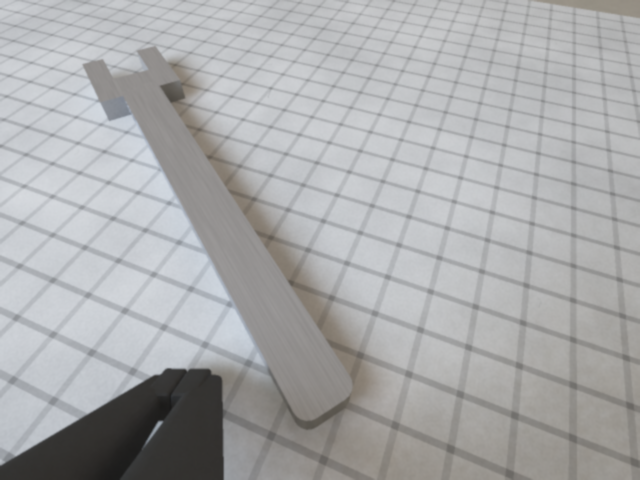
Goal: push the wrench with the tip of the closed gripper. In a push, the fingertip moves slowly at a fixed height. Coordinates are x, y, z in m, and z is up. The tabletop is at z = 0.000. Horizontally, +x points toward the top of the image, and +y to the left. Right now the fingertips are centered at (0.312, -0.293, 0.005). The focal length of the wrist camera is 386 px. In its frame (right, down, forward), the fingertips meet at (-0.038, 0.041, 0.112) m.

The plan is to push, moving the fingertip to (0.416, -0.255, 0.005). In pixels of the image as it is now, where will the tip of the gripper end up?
(152, 147)

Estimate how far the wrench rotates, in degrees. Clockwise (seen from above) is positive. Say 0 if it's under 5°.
0
